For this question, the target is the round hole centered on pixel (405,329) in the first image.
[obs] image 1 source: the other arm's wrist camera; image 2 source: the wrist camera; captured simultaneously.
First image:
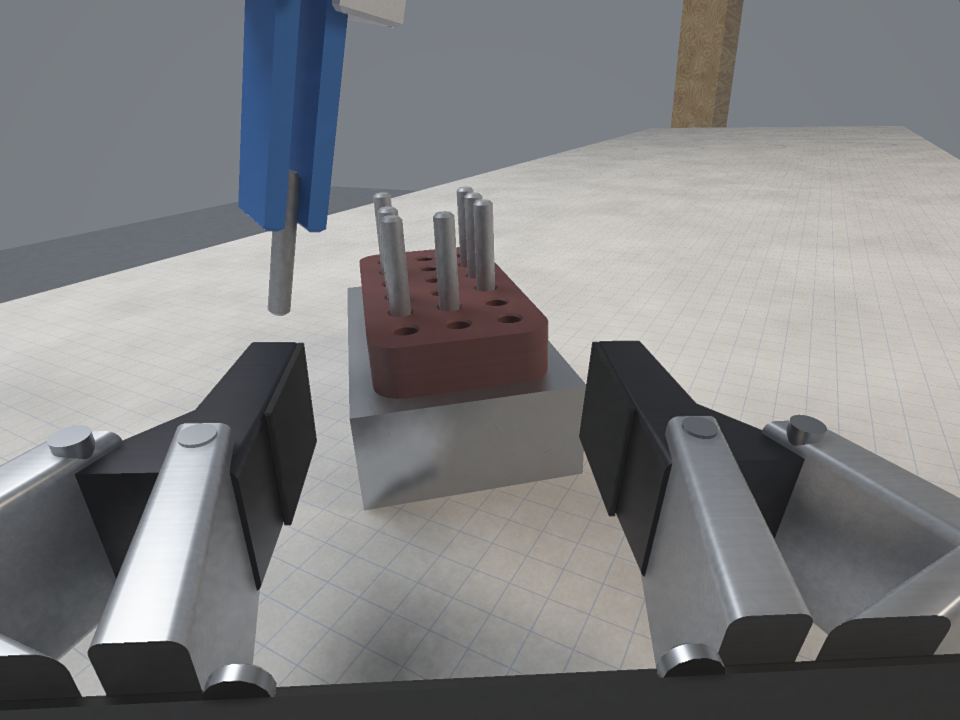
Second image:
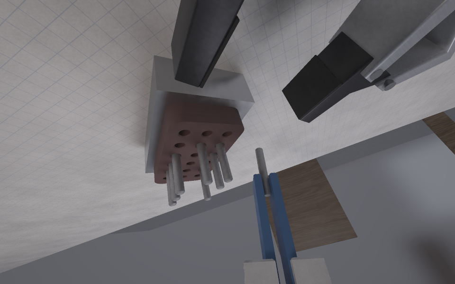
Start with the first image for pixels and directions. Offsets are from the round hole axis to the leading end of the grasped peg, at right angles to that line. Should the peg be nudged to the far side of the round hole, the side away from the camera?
No
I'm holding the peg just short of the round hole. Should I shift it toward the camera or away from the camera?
I should shift it toward the camera.
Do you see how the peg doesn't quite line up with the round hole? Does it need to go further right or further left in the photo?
It needs to go further right.
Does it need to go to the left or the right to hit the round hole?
right
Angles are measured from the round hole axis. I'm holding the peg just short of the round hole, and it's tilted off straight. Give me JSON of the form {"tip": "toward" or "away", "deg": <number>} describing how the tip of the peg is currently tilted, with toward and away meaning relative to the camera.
{"tip": "away", "deg": 4.7}
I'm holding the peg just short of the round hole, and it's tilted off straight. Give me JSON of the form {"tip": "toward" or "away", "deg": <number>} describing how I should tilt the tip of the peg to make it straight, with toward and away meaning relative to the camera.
{"tip": "toward", "deg": 4.7}
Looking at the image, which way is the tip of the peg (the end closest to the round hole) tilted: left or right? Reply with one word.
left
